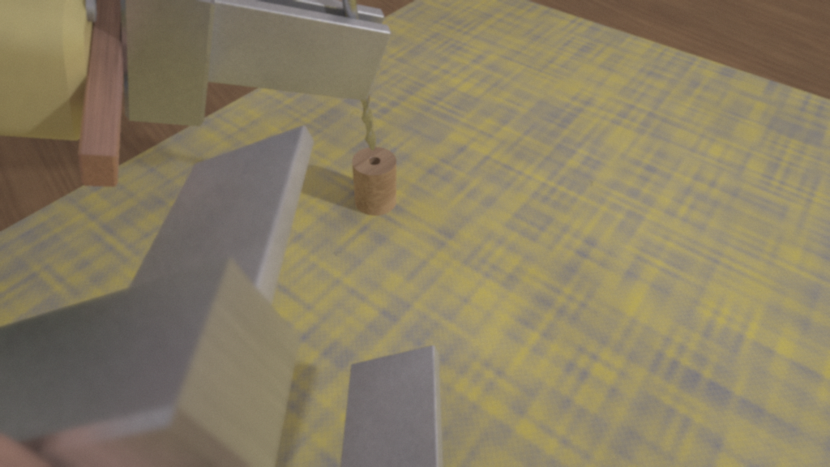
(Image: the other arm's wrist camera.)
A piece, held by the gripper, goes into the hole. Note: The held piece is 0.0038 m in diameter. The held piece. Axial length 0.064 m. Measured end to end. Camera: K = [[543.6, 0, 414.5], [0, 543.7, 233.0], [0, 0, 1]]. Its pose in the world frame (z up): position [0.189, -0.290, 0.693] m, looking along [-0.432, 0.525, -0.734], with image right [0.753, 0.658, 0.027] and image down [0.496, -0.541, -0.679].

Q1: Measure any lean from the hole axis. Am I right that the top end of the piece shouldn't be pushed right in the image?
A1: No

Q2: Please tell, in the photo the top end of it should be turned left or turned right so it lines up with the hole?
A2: right
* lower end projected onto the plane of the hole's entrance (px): (372, 173)

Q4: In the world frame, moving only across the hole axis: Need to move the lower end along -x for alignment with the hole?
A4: yes

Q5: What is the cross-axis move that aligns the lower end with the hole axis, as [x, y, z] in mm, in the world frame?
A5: [-4.5, 5.5, 0.0]
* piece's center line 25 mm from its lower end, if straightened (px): (369, 83)

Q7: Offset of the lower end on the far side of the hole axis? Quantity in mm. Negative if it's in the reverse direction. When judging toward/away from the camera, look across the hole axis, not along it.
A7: -7

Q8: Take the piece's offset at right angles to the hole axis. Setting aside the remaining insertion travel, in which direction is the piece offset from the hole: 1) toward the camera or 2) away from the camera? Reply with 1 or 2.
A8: 1

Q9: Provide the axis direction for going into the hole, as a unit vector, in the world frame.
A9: [0.00, 0.00, -1.00]

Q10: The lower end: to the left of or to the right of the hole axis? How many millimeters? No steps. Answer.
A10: 1 mm left

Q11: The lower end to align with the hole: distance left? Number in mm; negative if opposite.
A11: -1
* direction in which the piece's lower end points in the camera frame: [0.04, 0.56, 0.83]
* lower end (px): (371, 146)
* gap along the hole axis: 12 mm
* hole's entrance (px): (374, 160)

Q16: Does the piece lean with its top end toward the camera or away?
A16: toward

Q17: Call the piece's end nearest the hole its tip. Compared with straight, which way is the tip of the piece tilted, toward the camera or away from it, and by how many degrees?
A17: Away from the camera, 8°
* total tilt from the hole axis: 9°
